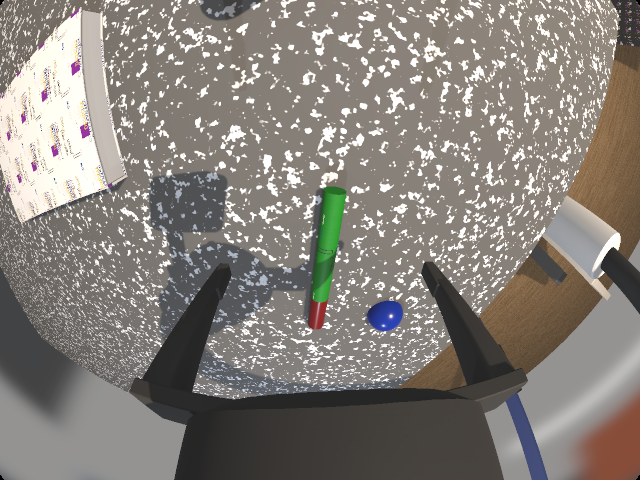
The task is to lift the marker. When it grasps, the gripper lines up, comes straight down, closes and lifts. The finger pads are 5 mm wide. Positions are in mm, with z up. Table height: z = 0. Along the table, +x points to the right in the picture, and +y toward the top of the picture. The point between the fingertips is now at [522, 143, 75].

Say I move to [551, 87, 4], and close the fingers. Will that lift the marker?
Yes.
